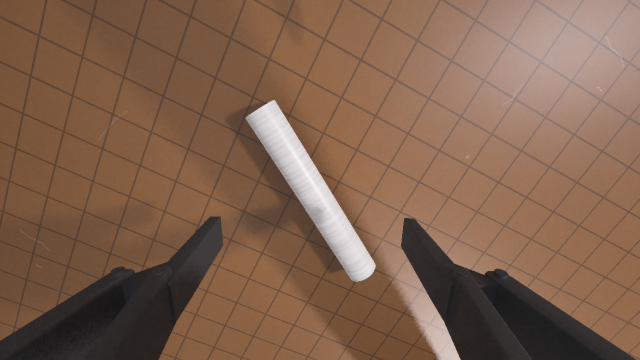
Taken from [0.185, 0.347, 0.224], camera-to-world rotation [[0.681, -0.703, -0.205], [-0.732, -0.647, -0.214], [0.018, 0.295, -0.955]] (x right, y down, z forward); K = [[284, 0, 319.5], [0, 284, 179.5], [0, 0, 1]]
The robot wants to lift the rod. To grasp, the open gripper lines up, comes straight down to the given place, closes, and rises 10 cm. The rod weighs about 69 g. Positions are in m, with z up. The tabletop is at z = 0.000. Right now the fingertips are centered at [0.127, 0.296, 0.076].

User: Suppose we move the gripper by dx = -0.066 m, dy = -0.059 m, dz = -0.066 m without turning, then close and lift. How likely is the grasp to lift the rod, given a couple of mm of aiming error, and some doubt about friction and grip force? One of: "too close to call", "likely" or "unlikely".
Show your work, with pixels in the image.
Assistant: Open fingertips: [253, 286] and [369, 286]
Their height above the table: 0.010 m
Way in: clear.
Between the pads: nothing. They close 0.003 m to the side of it.
Answer: unlikely
